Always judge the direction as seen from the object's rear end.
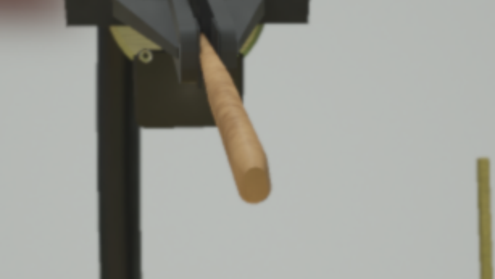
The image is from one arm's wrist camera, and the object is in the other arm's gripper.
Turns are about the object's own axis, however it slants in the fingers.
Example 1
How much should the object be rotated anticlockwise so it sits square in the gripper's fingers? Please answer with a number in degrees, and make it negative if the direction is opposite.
10
